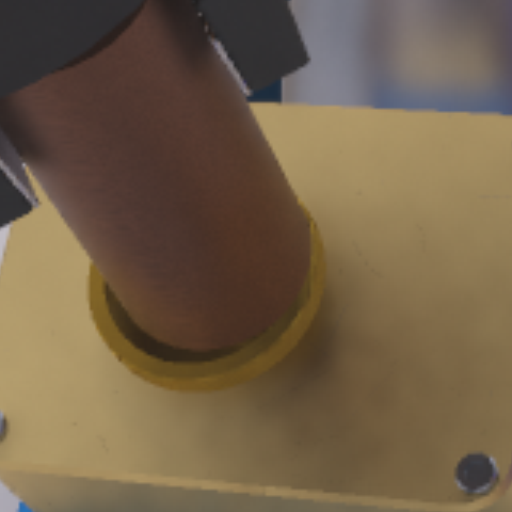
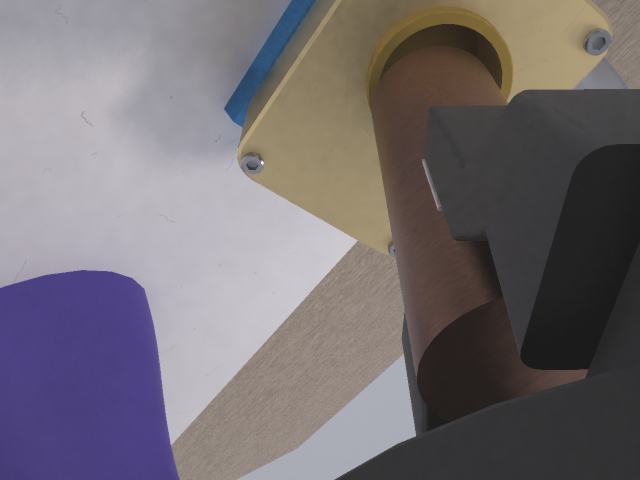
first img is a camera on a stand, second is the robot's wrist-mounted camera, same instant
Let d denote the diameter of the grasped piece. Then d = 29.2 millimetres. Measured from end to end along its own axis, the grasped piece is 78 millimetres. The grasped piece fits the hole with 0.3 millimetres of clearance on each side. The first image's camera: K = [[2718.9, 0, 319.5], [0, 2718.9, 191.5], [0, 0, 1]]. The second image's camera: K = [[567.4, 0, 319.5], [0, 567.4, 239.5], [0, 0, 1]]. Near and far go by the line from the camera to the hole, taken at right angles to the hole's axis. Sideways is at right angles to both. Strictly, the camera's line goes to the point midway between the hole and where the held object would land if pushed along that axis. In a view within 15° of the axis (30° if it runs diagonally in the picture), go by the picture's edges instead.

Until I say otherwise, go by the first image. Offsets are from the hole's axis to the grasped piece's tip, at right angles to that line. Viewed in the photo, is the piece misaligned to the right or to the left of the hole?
Right
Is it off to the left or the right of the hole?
right
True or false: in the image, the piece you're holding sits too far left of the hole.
False
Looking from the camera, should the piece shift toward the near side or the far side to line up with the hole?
Far side
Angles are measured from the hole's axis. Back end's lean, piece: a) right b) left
a
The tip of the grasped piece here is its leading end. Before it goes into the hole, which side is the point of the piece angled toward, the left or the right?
It's angled toward the left.
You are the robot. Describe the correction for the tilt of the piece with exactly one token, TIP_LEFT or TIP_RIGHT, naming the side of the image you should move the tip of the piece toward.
TIP_RIGHT
